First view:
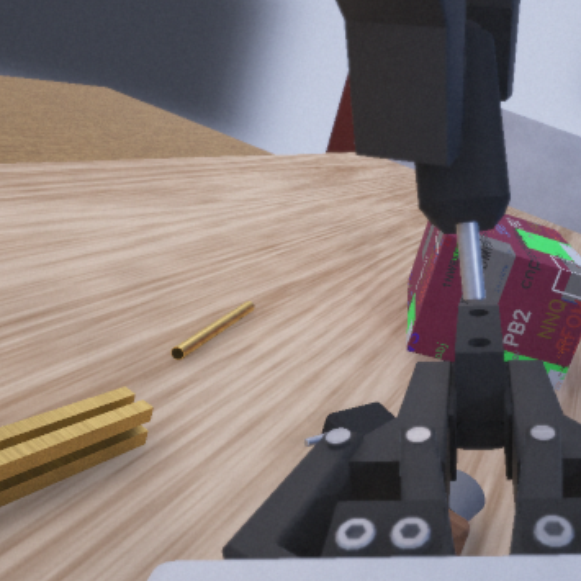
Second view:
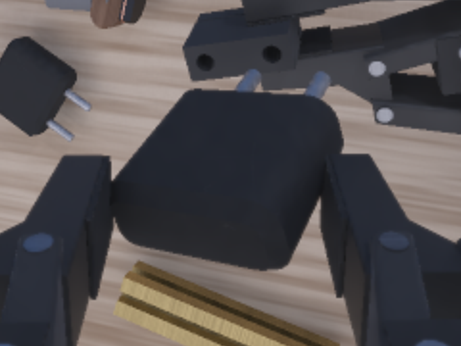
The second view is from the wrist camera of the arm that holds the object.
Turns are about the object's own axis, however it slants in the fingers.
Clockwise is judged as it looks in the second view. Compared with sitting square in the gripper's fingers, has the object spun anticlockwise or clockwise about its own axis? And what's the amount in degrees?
18° anticlockwise
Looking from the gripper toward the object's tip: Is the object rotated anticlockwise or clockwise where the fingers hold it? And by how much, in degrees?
18° anticlockwise
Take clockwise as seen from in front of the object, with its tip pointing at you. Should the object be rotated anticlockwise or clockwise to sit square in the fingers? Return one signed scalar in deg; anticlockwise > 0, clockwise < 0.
+18
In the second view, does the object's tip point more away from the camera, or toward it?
Away
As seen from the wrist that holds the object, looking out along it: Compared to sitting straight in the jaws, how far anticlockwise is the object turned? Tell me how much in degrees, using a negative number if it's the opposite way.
+18
